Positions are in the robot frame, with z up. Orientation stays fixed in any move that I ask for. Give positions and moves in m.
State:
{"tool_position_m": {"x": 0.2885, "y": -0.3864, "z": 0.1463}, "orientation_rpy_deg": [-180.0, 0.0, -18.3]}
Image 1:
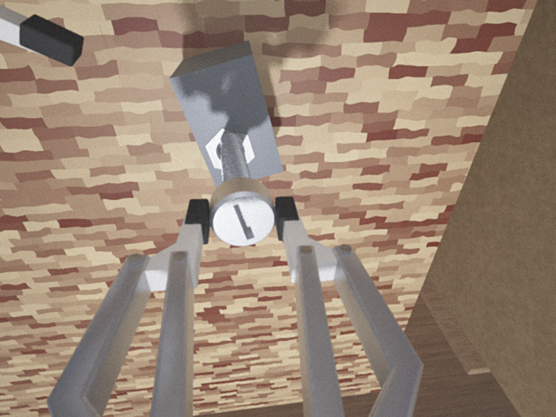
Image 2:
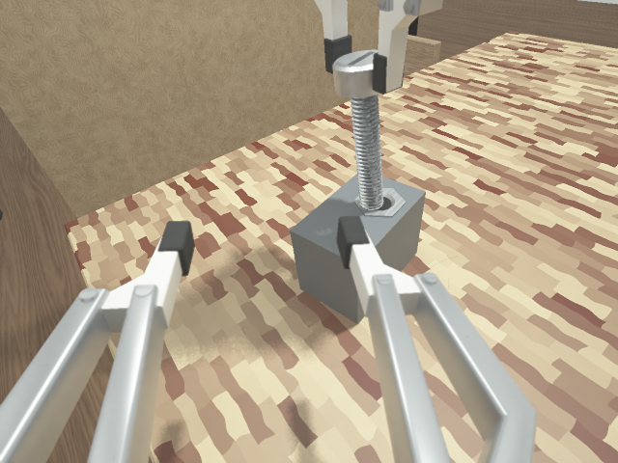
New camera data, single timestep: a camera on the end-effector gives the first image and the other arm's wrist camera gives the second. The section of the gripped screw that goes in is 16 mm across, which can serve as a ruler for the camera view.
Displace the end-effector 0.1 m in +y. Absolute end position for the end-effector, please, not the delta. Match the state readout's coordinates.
{"x": 0.2885, "y": -0.2864, "z": 0.1463}
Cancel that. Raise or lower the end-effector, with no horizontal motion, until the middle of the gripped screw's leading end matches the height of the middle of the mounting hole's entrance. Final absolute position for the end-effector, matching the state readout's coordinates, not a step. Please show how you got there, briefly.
Now at {"x": 0.2885, "y": -0.3864, "z": 0.1463}
Move by {"x": 0.0000, "y": 0.0000, "z": -0.0008}
x: 0.2885 + 0.0000 = 0.2885
y: -0.3864 + 0.0000 = -0.3864
z: 0.1463 - 0.0008 = 0.1455
Answer: {"x": 0.2885, "y": -0.3864, "z": 0.1455}
